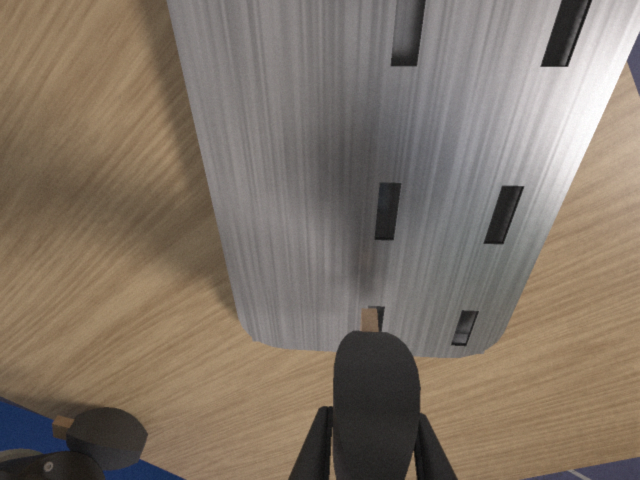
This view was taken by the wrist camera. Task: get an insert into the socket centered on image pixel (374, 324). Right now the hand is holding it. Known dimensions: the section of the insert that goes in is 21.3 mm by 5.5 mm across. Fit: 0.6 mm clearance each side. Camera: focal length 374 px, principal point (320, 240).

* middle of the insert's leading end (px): (367, 326)
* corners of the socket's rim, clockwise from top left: (368, 305), (385, 306), (380, 341), (364, 340)
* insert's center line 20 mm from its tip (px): (369, 374)
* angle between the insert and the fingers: 1°
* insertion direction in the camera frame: [0.08, -0.61, 0.79]
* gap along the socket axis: 11.3 mm
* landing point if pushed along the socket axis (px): (366, 303)
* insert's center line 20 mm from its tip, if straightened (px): (368, 374)
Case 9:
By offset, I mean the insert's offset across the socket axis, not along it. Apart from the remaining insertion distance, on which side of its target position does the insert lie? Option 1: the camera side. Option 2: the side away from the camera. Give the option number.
1
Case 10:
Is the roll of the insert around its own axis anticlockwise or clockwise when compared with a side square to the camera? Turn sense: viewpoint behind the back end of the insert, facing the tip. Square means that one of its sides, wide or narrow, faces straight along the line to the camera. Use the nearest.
clockwise
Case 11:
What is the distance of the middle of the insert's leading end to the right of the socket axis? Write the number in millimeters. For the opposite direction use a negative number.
-2.9
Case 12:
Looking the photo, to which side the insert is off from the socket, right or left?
Left
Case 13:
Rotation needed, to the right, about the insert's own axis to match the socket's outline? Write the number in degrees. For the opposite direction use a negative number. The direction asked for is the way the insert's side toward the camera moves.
0
